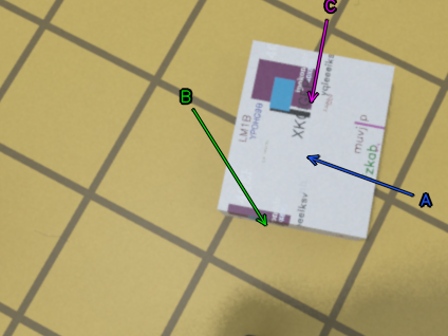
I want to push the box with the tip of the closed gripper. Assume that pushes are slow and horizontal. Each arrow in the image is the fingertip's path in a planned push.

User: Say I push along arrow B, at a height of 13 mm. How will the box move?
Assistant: It slides, and turns counterclockwise by about 30° (seen from above).
